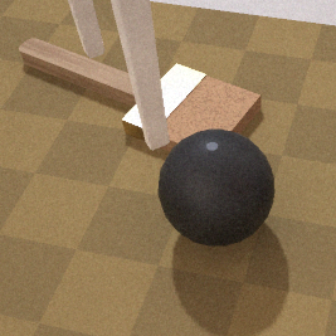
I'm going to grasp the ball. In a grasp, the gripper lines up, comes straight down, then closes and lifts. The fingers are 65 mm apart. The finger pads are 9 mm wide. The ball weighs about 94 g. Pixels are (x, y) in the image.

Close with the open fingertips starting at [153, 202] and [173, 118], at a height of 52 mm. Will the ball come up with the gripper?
No.
